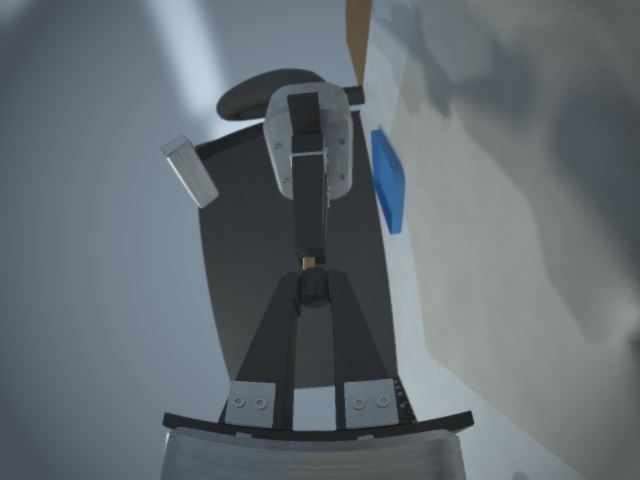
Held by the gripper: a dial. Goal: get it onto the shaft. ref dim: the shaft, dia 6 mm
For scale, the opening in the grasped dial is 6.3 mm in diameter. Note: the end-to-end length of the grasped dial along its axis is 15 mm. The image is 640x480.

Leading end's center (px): (314, 275)
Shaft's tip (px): (308, 269)
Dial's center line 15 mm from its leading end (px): (314, 300)
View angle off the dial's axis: 56.7°
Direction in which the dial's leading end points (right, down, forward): [-0.01, -0.77, 0.64]
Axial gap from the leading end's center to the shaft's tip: 4 mm
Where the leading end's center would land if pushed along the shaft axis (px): (314, 267)

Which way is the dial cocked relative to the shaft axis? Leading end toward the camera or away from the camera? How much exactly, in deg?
Away, 8.6°

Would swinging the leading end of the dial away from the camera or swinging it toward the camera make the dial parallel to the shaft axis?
Toward

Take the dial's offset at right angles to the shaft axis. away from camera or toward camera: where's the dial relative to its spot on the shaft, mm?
toward camera, 3 mm

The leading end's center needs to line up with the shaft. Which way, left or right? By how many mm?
Left, 3 mm

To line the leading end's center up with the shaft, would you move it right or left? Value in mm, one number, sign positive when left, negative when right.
3
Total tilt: 8.8°
